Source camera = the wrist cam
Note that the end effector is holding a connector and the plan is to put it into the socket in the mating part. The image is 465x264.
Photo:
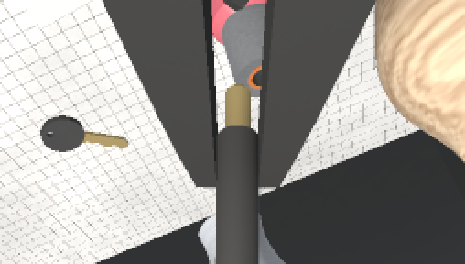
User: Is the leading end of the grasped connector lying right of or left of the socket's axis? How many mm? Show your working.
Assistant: Tip at (238, 90), socket at (264, 76)
Gap along the axis ≈ 0.7 mm
Pushed straight in, it lands at (237, 87)
Its miss has a component of 29.5 px left
Scale that way ≈ 4.71 px/mm
Offset = 29.5 / 4.71 = 6.3 mm
=> 6.3 mm left
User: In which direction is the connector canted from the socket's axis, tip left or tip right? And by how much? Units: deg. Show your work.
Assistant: Tip at (238, 90)
30 mm back along its center line: (237, 222)
If it were straight, that would be at (276, 217)
The difference has a component of 38.0 px left
At about 4.81 px/mm, that's 38.0 / 4.81 = 7.9 mm
Its back end leans asin(7.9 / 30) = 15° that way, so its tip points right
=> 15° right
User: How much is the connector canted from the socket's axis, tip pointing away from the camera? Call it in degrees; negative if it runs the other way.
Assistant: 3
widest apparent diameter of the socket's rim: 28 px
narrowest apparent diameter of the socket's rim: 16 px
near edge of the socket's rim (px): (262, 68)
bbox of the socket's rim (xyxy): [251, 67, 277, 86]
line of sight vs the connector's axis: 55°
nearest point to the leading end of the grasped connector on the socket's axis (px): (265, 79)
